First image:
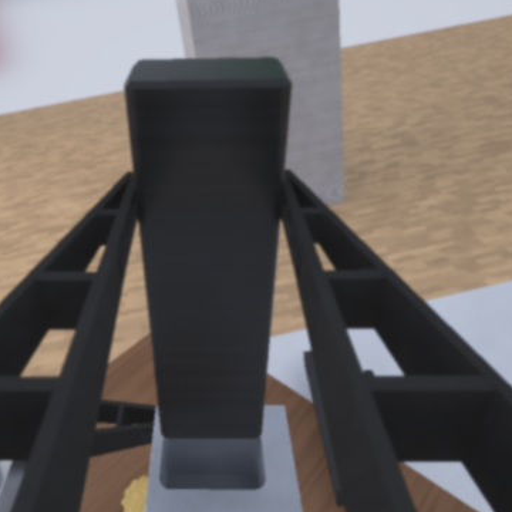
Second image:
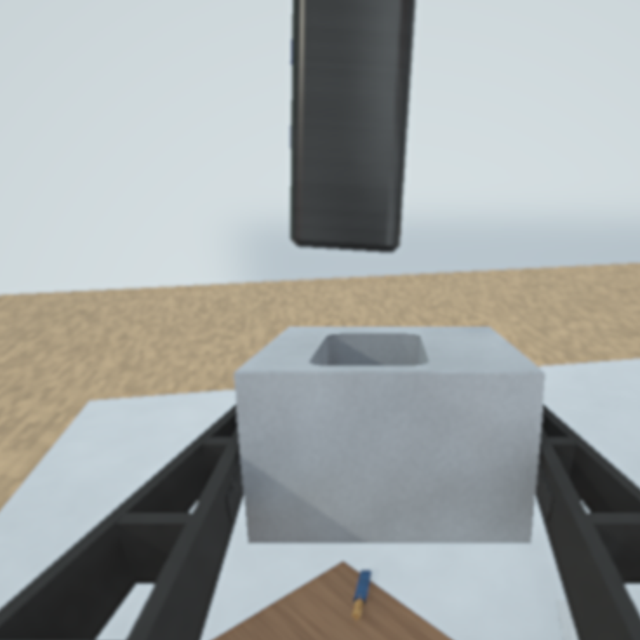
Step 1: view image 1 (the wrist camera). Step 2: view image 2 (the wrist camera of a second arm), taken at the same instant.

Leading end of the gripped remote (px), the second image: (350, 249)
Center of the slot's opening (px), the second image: (371, 347)
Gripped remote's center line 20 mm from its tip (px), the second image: (355, 133)
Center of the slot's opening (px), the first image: (212, 458)
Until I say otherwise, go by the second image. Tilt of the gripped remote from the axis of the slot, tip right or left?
Left
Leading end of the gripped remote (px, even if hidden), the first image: (211, 414)
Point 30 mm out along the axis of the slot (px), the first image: (211, 401)
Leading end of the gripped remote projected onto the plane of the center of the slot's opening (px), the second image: (352, 347)
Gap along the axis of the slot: 19 mm
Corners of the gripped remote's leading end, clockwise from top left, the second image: (295, 247), (318, 246), (391, 251), (392, 253)
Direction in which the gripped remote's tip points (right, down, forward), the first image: [0.02, 0.86, 0.51]
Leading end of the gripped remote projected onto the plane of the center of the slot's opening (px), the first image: (211, 448)
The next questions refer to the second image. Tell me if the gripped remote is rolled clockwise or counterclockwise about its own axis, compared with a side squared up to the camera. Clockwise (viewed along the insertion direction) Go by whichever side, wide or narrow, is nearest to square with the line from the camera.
Clockwise
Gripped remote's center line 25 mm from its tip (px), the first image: (210, 366)
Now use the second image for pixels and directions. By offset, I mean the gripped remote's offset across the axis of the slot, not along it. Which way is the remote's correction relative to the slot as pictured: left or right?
Right
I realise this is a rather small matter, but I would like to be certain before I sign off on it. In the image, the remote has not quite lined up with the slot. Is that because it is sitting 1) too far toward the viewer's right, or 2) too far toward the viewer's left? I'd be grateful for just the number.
2
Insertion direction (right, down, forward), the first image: [0.02, 0.89, 0.45]
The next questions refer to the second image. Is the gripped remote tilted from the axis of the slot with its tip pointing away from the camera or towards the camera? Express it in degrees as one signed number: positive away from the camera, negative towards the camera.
0
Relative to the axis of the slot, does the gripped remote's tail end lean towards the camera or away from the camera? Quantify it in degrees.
0°
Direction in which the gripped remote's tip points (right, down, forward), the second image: [-0.06, 0.95, 0.29]
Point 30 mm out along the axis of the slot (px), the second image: (369, 184)
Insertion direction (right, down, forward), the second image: [0.00, 0.96, 0.29]
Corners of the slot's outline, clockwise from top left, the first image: (163, 431), (260, 430), (267, 489), (158, 489)
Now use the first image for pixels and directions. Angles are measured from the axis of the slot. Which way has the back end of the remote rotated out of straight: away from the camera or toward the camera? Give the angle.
Toward the camera, 4°
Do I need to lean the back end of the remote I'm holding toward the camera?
No.
